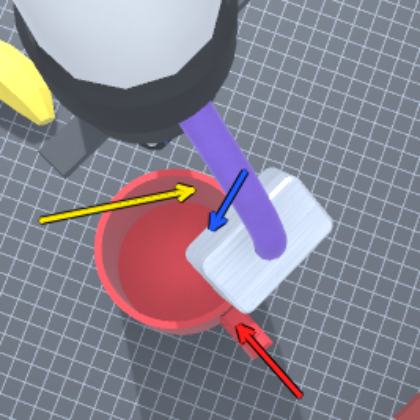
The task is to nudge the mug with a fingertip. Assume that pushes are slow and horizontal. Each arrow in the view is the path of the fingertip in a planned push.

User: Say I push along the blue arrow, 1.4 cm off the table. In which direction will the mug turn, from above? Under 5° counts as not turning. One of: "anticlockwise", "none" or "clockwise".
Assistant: none
